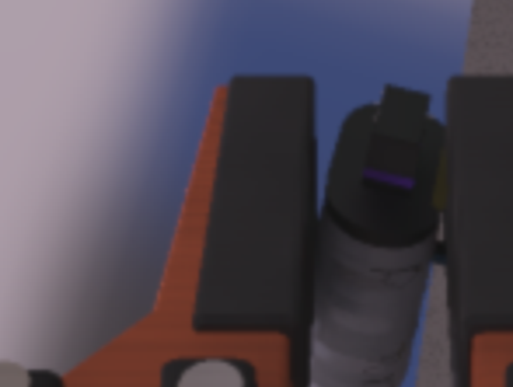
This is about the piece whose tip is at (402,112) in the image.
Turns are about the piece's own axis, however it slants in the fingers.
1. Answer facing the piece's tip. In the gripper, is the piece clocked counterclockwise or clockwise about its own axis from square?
clockwise
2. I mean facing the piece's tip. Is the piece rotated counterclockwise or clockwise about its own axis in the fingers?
clockwise
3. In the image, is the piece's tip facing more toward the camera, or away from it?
toward
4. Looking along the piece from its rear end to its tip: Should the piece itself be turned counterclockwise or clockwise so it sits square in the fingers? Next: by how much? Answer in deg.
clockwise, 9°
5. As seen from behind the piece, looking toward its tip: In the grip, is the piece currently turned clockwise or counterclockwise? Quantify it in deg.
counterclockwise, 9°
